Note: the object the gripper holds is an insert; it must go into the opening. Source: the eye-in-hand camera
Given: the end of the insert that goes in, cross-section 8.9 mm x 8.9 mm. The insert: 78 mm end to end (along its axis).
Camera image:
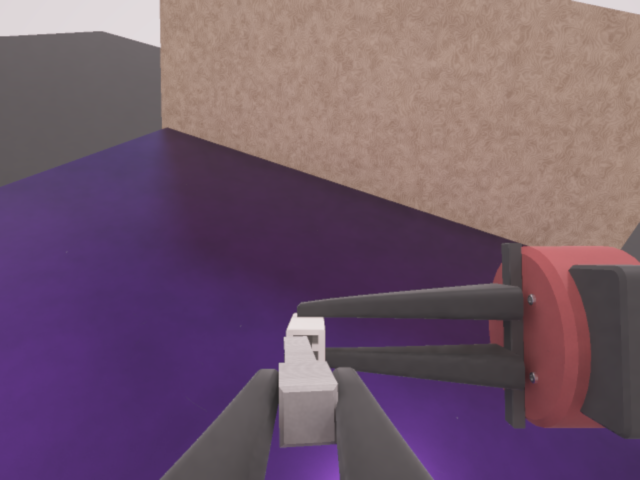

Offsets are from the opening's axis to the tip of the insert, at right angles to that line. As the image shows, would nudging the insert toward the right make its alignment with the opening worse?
No
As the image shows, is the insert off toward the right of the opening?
No
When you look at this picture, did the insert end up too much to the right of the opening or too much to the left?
left
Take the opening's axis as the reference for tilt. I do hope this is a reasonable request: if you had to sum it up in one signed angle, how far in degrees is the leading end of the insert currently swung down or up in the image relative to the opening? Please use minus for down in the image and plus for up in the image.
-2°
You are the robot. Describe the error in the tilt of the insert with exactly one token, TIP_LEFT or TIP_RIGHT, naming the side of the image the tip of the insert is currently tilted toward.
TIP_LEFT
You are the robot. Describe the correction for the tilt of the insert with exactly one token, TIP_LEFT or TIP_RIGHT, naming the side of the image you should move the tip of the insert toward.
TIP_RIGHT
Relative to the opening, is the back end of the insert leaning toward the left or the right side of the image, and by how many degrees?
Toward the right side, 5 degrees
